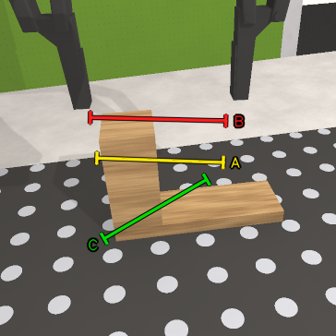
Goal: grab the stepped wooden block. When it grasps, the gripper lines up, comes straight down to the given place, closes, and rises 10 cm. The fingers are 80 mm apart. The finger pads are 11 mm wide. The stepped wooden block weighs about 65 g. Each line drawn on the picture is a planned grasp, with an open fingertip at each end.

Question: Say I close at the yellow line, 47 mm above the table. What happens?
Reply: It's held firmly, and lifts cleanly.
